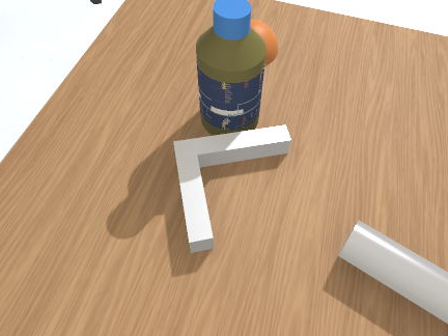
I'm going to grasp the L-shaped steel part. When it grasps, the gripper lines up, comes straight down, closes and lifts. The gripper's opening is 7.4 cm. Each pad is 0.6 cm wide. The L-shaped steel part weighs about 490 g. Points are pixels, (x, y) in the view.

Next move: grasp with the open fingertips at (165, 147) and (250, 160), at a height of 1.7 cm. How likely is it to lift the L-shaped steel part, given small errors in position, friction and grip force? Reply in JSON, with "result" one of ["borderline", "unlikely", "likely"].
{"result": "borderline"}
